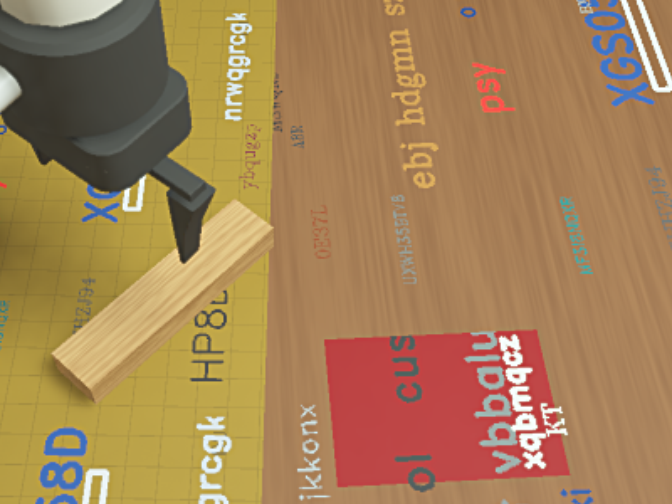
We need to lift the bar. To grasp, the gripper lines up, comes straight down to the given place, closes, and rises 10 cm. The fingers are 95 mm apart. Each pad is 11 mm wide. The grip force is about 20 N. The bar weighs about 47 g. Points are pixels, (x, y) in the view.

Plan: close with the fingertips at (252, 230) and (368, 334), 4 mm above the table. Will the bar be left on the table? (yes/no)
yes
